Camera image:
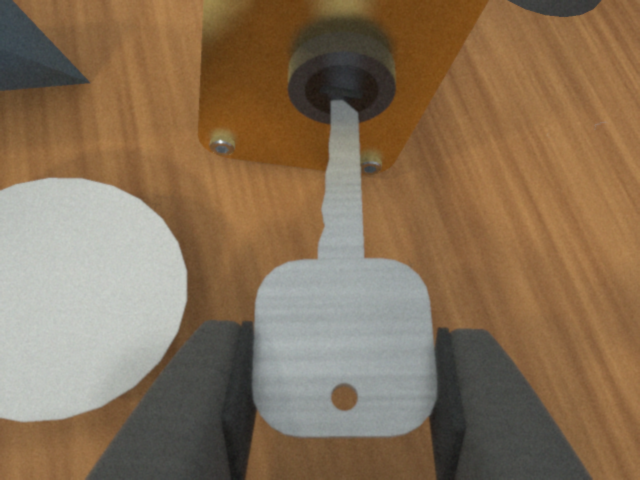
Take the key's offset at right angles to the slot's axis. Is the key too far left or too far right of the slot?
left

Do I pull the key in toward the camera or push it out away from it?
Pull it in toward the camera, 3.1 mm.

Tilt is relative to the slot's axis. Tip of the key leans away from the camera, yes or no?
No

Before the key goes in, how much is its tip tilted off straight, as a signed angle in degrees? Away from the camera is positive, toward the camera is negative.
-2°

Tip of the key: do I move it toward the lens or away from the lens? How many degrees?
Away from the lens, 2°

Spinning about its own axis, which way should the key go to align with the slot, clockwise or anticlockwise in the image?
It should go clockwise.
